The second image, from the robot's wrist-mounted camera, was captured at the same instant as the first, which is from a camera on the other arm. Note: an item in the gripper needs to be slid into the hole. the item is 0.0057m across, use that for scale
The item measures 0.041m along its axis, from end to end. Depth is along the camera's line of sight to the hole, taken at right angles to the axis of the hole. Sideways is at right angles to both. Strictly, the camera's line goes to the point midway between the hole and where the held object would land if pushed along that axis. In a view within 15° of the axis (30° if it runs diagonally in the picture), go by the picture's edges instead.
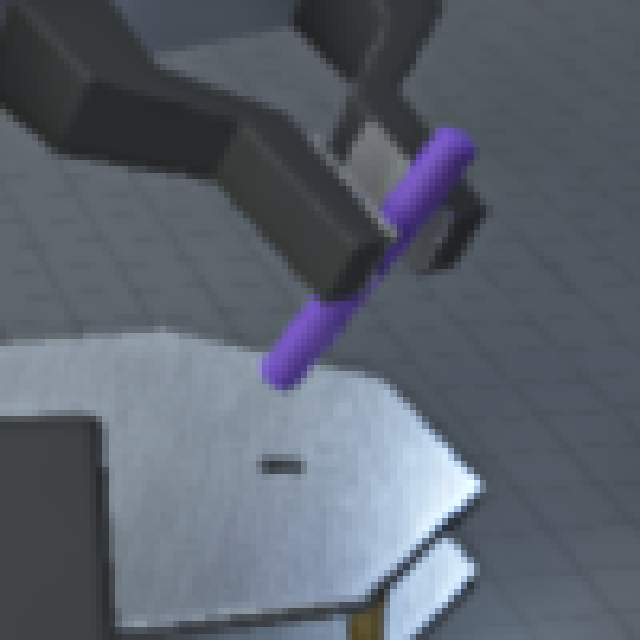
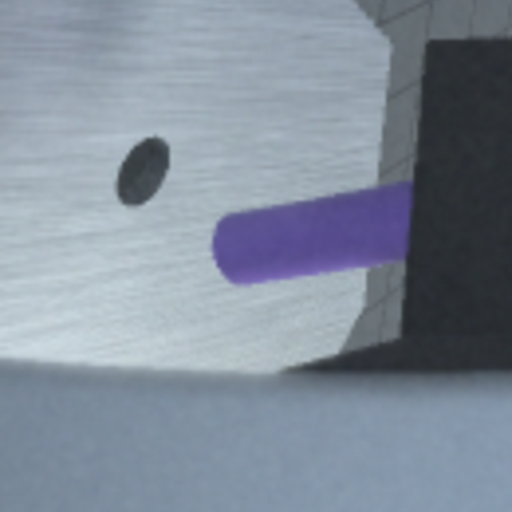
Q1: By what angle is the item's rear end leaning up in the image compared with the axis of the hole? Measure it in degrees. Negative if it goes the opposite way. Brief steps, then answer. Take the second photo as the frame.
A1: Tip at (227, 251)
10 mm back along its center line: (334, 233)
If it were straight, that would be at (331, 307)
The difference has a component of 67.3 px up in the image
At about 13.37 px/mm, that's 67.3 / 13.37 = 5.0 mm
Its rear end leans asin(5.0 / 10) = 30° that way, so its tip points down in the image
So: 30

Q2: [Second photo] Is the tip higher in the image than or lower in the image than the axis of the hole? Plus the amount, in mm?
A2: Lower, 2.2 mm

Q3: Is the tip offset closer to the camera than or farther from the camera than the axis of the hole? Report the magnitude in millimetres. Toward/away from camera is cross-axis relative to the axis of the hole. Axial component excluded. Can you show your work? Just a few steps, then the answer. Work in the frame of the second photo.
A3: The second photo: tip at (227, 251), hole at (143, 172)
The first photo: tip at (273, 382), hole at (282, 466)
Let g be the gap along the axis, d the offset away from the second photo's camera, and s the offset downward in the second photo
s ≈ 2.2 mm
In the second photo it looks 8.5 mm out along the axis: 0.82 g + 0.57 d - 0.01 s = 8.5
In the first photo it looks 10.9 mm out along the axis: 0.91 g - 0.38 d + 0.18 s = 10.9
Solving: g = 11.1 mm, d = -1.0 mm
So: Closer, 1.0 mm

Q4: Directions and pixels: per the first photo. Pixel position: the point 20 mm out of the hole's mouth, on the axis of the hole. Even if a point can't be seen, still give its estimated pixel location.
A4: (288, 324)

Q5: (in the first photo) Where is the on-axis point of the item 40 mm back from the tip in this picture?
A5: (456, 143)

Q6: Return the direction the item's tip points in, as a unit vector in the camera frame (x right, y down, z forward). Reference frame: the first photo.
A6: [-0.52, 0.76, 0.39]

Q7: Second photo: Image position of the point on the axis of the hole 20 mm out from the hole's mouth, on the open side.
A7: (338, 278)

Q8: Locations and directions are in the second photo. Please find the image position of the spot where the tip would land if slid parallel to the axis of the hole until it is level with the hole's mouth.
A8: (124, 191)

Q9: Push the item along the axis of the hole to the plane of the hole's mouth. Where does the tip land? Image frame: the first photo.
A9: (270, 460)
